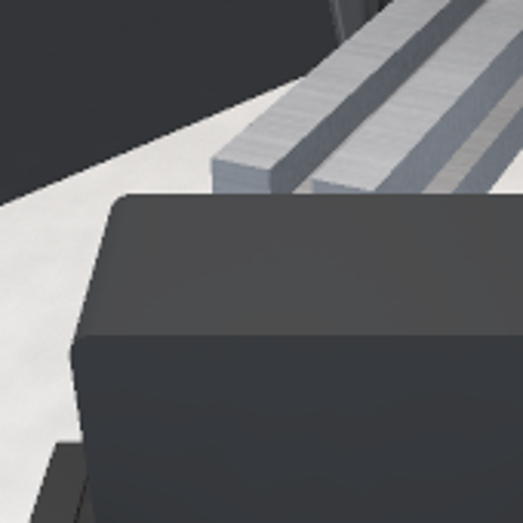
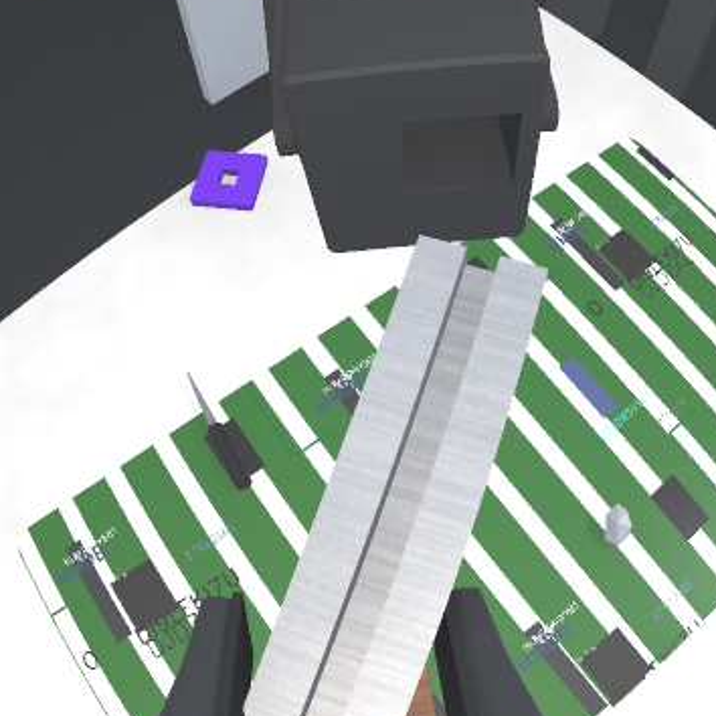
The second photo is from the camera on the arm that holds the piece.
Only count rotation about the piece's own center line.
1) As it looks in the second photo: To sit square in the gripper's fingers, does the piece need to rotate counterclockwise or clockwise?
clockwise
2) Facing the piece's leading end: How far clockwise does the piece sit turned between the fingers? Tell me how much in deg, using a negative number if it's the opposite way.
10
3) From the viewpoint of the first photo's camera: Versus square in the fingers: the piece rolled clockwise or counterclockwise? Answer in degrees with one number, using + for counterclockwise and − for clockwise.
-10
